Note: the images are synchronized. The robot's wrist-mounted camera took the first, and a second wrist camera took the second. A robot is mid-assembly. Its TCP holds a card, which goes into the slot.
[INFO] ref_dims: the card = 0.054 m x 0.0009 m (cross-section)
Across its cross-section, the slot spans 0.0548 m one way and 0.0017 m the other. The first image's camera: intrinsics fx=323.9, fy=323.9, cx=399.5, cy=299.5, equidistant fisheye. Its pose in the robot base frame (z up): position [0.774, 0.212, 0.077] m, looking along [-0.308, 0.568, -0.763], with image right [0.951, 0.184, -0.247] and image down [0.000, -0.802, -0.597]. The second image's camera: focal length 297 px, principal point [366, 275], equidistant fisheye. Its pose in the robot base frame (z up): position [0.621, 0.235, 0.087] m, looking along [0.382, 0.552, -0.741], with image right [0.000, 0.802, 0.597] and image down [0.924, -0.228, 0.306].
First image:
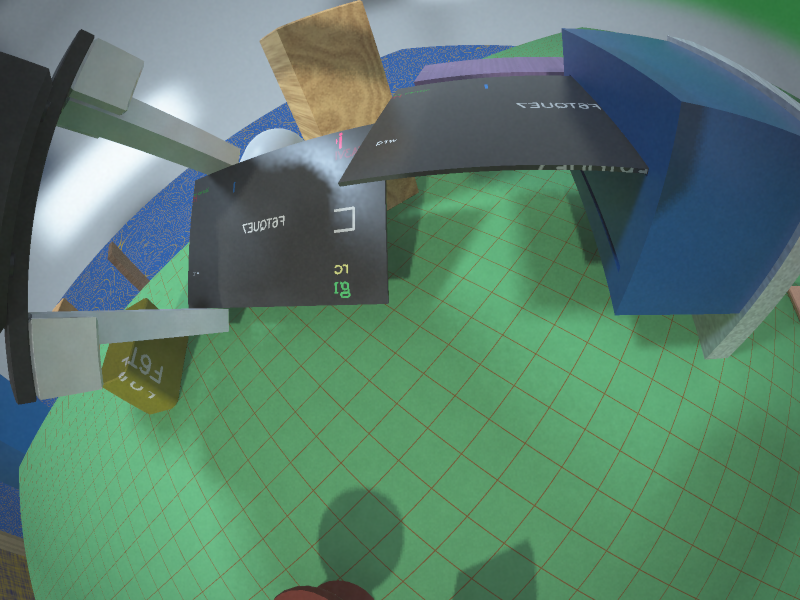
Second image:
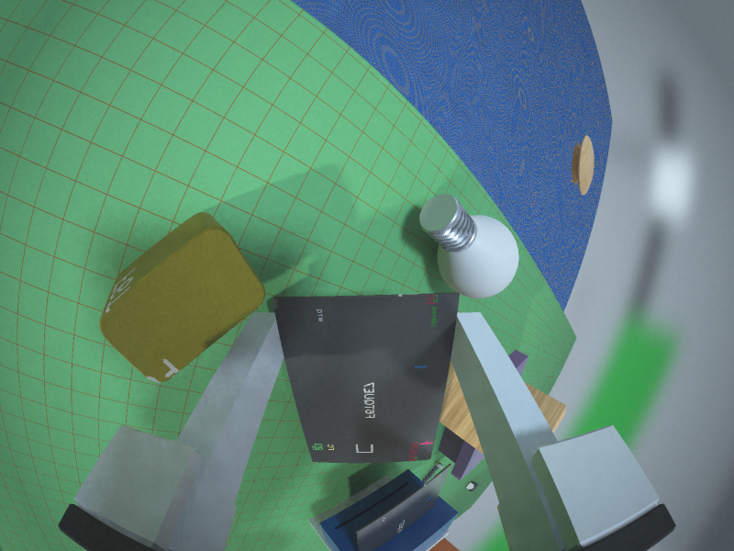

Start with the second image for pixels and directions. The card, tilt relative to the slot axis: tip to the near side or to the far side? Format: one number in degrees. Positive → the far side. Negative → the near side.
+1

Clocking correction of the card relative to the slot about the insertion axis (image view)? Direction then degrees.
CCW 37 deg

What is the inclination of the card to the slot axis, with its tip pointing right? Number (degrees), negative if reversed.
+2

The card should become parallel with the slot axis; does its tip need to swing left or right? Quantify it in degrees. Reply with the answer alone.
left, 2°
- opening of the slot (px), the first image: [590, 190]
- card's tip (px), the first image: [386, 205]
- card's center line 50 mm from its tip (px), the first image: [249, 228]
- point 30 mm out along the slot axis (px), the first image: [478, 192]
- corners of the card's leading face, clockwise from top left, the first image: [384, 125], [385, 126], [389, 298], [388, 298]
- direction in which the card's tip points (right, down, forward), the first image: [0.95, -0.03, -0.30]
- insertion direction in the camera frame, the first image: [0.95, 0.00, -0.31]
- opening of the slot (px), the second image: [373, 505]
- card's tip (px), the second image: [371, 462]
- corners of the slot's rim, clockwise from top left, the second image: [335, 527], [407, 481], [408, 483], [336, 529]
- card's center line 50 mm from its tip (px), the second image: [368, 388]
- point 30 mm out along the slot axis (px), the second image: [374, 484]
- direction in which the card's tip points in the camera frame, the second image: [0.03, 0.92, 0.39]
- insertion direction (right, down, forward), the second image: [0.00, 0.92, 0.38]
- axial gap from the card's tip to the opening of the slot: 55 mm
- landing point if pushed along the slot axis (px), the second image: [370, 506]
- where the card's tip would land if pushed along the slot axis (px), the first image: [592, 197]

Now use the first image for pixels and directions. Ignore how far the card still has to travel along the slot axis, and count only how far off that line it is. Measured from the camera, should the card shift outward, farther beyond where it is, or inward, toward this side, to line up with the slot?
Outward

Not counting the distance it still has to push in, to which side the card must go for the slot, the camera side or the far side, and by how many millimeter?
To the far side, 1 mm.

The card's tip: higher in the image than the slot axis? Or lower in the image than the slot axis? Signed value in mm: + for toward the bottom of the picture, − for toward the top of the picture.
+2
